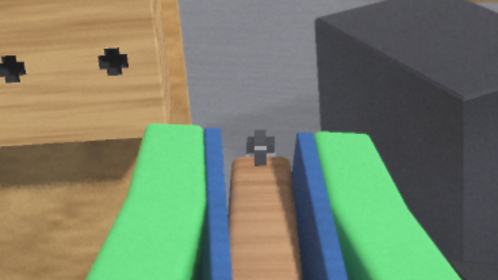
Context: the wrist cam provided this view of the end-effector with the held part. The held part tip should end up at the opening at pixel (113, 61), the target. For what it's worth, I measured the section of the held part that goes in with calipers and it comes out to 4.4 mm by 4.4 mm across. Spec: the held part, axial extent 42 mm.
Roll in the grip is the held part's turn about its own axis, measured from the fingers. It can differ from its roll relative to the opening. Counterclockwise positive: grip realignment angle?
-7°
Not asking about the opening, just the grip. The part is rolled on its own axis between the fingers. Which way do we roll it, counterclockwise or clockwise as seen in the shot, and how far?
Clockwise, 7°
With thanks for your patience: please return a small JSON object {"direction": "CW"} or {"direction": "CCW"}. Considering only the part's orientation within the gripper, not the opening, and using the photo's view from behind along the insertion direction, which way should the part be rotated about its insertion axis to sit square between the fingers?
{"direction": "CW"}
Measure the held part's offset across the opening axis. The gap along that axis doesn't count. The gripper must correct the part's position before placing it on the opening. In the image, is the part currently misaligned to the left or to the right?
To the right
